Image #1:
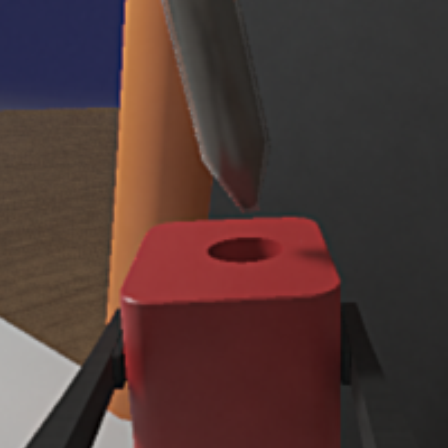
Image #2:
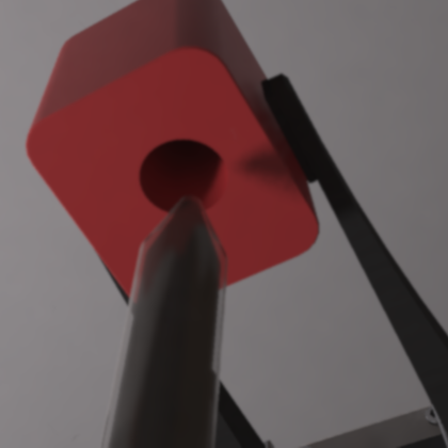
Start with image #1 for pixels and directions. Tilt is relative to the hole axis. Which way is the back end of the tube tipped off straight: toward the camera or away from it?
The back end is tipped toward the camera.
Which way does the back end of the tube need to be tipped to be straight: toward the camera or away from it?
The back end needs to be tipped away from the camera.
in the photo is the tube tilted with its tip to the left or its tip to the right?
right
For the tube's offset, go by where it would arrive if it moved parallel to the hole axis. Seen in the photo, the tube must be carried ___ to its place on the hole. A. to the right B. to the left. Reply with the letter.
B
